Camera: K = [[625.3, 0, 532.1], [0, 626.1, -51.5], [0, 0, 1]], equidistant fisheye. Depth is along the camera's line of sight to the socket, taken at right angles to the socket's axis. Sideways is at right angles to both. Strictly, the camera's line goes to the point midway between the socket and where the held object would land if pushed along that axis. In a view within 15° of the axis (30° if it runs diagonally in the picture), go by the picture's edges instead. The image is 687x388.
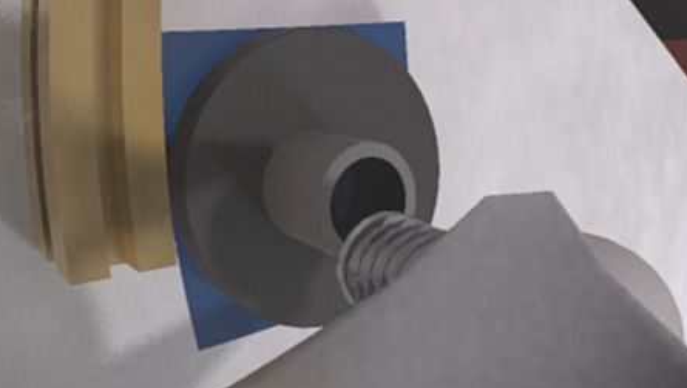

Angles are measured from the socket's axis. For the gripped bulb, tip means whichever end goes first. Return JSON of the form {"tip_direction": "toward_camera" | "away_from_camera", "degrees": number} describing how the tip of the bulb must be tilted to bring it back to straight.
{"tip_direction": "toward_camera", "degrees": 4}
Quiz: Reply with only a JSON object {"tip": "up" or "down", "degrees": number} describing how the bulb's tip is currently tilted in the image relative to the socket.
{"tip": "up", "degrees": 5}
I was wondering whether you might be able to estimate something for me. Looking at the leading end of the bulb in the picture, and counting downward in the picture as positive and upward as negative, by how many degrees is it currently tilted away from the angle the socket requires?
-5°
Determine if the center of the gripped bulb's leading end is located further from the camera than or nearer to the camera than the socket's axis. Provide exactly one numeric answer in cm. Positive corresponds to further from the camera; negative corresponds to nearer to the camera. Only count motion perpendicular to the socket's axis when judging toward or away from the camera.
-1.5
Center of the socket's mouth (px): (369, 203)
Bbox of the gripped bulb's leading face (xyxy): [338, 214, 422, 307]
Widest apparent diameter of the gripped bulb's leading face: 97 px
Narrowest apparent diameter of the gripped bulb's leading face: 79 px
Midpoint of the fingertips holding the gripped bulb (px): (532, 320)
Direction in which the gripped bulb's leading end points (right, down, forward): [-0.73, 0.06, 0.68]
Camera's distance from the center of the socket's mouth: 18.2 cm
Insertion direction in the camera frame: [-0.80, 0.11, 0.59]
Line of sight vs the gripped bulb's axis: 39°
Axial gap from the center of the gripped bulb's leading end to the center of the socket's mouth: 2.9 cm
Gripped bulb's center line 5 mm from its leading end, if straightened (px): (396, 266)
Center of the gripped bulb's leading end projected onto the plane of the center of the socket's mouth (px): (314, 234)
